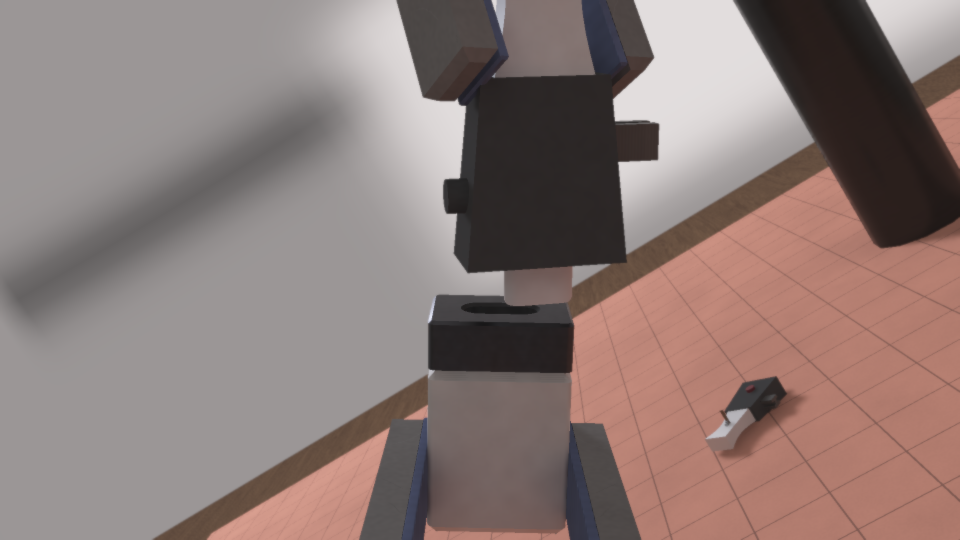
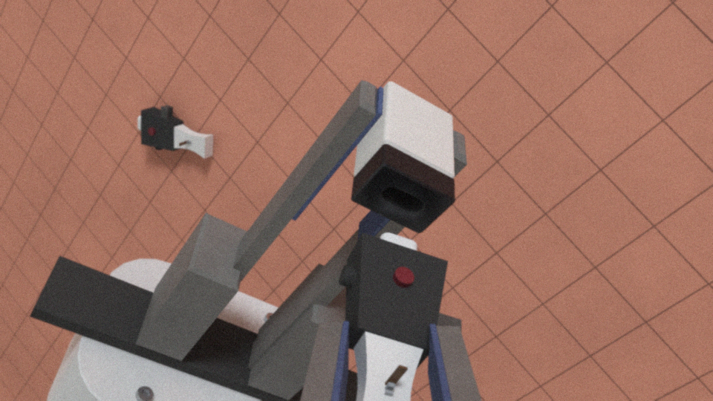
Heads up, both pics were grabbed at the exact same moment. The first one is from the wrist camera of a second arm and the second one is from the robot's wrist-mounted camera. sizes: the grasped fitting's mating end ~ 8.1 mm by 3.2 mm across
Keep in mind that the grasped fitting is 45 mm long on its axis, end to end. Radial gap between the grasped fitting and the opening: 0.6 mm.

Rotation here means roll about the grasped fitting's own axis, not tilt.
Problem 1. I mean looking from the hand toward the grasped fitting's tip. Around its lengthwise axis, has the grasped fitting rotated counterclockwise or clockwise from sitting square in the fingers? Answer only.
Clockwise
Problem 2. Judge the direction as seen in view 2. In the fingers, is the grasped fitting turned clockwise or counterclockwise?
Clockwise
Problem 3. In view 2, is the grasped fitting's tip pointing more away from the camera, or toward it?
Away
